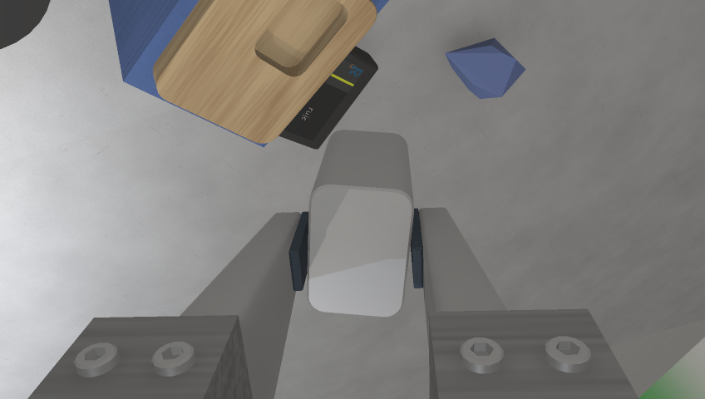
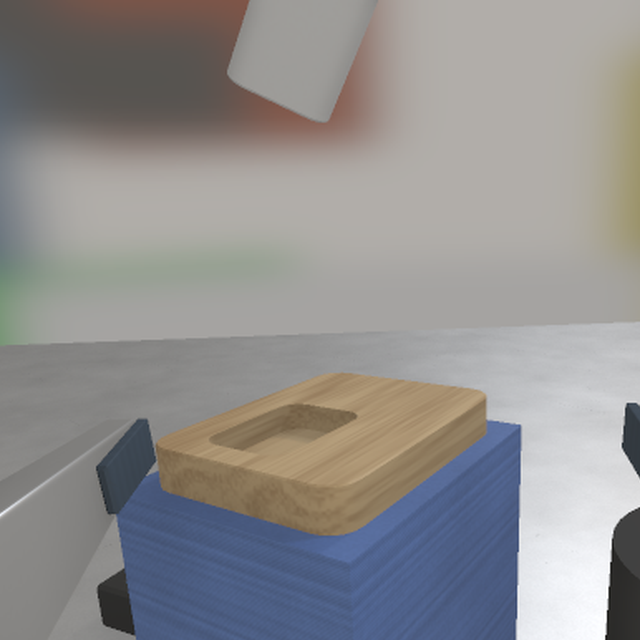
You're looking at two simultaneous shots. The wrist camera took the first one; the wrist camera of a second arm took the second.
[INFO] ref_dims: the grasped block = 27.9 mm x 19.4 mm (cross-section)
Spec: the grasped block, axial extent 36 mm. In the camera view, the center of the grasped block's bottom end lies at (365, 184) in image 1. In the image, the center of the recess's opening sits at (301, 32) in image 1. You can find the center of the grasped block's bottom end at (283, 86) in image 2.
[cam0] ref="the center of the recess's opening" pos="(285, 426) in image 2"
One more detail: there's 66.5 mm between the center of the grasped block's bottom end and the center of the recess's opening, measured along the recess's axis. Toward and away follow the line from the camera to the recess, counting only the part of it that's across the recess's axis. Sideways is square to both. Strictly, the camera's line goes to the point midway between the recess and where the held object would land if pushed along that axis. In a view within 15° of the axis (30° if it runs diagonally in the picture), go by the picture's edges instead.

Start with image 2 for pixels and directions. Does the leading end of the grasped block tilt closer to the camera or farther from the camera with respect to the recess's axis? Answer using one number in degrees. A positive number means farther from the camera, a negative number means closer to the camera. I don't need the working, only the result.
23
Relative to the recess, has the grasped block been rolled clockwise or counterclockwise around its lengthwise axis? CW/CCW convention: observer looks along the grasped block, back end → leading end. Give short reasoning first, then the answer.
Across its leading end, its midline runs from (236, 63) to (327, 107)
Matched to the recess, that would run from (250, 62) to (316, 110)
So it's rolled about 38° counterclockwise
So: counterclockwise
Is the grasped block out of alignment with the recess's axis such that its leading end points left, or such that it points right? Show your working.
Leading end at (283, 86)
10 mm back along its center line: (302, 33)
If it were straight, that would be at (278, 28)
The difference has a component of 22.6 px right
At about 5.42 px/mm, that's 22.6 / 5.42 = 4.2 mm
Its back end leans asin(4.2 / 10) = 25° that way, so its leading end points left
So: left
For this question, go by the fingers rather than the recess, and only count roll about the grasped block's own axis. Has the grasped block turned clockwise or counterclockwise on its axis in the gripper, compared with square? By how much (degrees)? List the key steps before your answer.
Across its leading end, its midline runs from (236, 63) to (327, 107)
Square in the fingers, that would run from (236, 65) to (327, 106)
So it's rolled about 7° clockwise
So: clockwise, 7°
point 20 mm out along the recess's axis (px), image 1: (322, 64)
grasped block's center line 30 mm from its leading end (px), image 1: (359, 240)
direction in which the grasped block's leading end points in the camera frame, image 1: [0.06, -0.40, 0.92]
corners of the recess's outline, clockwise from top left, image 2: (198, 441), (291, 401), (365, 414), (278, 458)
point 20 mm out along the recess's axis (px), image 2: (278, 333)
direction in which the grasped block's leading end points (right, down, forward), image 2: [-0.43, 0.73, 0.53]
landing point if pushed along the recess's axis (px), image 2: (306, 416)
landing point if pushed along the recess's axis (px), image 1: (288, 50)
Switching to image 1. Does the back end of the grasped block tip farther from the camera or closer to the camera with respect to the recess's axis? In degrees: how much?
closer, 31°
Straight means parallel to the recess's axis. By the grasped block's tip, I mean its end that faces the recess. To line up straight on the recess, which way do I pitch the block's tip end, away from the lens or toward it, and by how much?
Toward the lens, 31°
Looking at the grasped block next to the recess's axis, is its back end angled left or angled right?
left
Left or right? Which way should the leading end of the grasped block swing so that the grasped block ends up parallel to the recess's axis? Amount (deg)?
left, 12°
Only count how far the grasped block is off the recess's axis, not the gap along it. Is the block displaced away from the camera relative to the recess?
Yes
